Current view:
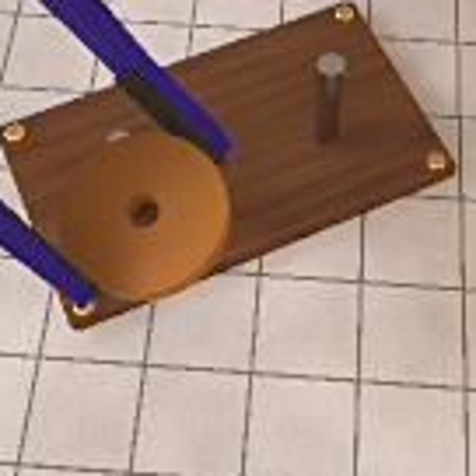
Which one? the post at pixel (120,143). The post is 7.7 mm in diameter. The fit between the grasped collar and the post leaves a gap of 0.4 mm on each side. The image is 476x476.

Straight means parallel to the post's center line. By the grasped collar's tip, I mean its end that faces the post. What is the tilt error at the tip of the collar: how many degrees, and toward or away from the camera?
5.4° away from the camera

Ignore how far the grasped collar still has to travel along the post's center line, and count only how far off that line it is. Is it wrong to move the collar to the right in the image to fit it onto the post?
Yes

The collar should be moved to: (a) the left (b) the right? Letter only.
a

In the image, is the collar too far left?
No

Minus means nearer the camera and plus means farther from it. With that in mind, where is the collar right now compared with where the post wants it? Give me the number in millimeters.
-32 mm

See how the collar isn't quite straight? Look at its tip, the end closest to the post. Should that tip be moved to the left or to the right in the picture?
Left
